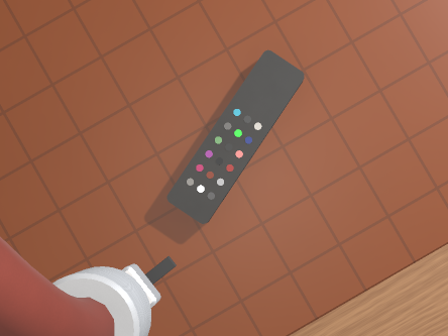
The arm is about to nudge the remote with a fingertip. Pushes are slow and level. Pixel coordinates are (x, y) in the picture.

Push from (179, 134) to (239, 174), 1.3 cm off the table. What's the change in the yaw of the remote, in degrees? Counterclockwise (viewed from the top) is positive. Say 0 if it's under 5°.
32
